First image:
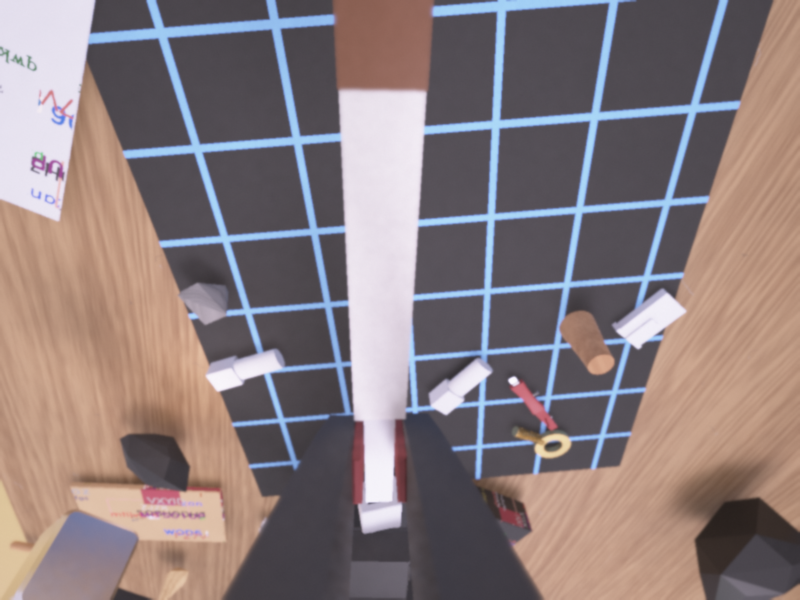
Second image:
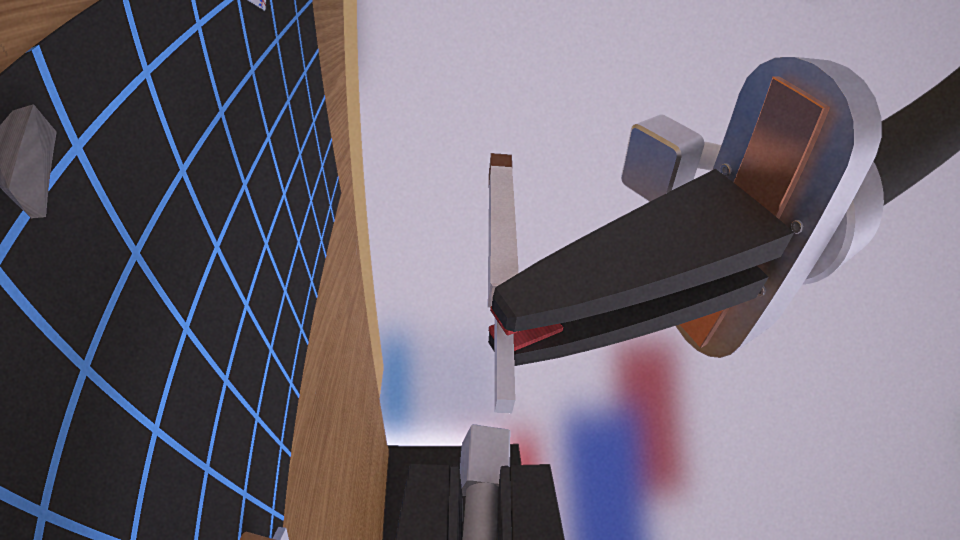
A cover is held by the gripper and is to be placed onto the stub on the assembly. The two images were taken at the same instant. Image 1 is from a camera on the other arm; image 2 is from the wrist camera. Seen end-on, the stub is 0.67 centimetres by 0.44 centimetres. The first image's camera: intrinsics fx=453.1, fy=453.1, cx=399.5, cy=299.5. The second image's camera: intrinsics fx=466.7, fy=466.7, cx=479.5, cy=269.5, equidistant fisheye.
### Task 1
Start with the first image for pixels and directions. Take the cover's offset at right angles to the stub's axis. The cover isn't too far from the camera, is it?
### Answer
Yes, it is.
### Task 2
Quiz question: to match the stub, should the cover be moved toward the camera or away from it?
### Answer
Toward it
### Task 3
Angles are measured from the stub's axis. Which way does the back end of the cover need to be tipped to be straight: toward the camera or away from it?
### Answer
The back end needs to be tipped toward the camera.
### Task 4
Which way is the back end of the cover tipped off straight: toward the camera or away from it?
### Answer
The back end is tipped away from the camera.
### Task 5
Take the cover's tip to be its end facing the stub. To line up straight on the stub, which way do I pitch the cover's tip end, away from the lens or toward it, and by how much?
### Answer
Away from the lens, 2.0°
